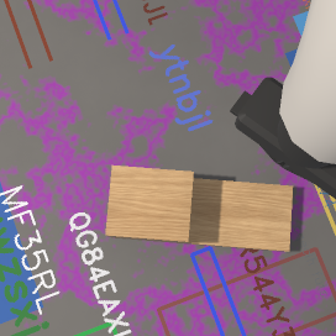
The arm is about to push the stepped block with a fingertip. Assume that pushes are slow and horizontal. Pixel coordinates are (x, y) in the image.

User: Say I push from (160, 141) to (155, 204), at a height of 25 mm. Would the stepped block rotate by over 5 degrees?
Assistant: Yes
